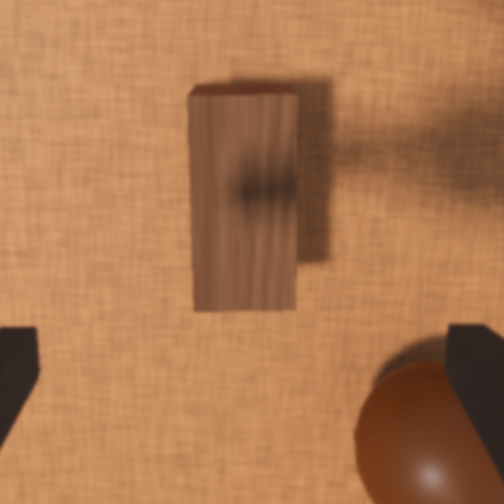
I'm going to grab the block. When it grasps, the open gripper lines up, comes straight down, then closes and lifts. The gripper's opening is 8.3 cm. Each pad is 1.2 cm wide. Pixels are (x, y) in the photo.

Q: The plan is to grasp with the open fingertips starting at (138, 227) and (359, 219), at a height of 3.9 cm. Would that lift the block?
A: Yes.
